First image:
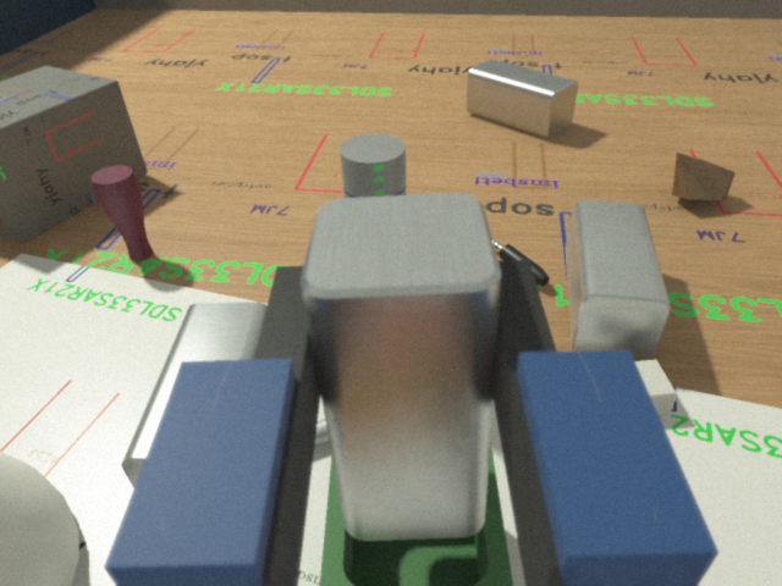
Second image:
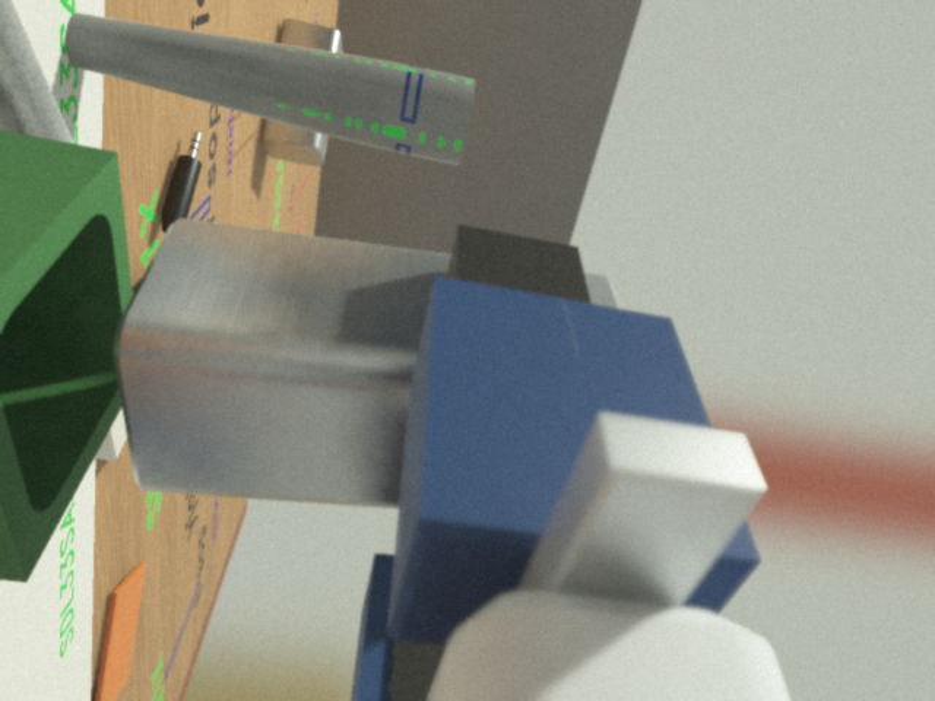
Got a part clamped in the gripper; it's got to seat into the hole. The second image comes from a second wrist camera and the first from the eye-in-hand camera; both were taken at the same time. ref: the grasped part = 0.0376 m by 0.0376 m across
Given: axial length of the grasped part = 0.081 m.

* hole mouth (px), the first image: (414, 518)
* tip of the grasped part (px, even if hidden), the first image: (413, 480)
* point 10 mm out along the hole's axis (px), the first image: (413, 499)
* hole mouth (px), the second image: (73, 360)
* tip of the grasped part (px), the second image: (157, 351)
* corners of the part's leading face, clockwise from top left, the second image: (176, 213), (188, 361), (136, 495), (109, 337)
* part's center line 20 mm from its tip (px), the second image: (274, 363)
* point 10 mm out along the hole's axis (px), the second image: (136, 369)
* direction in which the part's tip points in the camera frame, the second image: [-0.98, -0.11, -0.17]
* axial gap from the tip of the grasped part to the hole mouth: 11.6 mm
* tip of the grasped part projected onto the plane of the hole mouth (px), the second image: (86, 341)
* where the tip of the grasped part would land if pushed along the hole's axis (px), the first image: (413, 502)
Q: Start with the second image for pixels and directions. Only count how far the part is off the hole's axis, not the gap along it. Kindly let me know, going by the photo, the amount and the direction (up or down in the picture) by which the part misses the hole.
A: Up, 3.5 mm
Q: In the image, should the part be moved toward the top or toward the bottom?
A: Bottom
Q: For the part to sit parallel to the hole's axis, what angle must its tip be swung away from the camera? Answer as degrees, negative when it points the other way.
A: 1.2
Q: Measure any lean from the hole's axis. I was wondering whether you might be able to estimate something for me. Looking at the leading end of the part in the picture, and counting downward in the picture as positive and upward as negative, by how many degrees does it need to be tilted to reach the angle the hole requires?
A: -3.0°
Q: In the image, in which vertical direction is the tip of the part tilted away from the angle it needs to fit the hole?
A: Down
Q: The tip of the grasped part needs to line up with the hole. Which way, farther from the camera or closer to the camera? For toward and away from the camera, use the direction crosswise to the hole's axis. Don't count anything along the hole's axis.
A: closer
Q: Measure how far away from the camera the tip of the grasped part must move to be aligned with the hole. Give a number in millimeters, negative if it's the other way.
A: -3.8
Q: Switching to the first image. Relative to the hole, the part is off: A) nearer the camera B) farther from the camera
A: B
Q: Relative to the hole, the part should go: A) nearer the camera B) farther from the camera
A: A
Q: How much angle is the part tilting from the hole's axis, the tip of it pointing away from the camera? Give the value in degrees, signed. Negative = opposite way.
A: -2.9
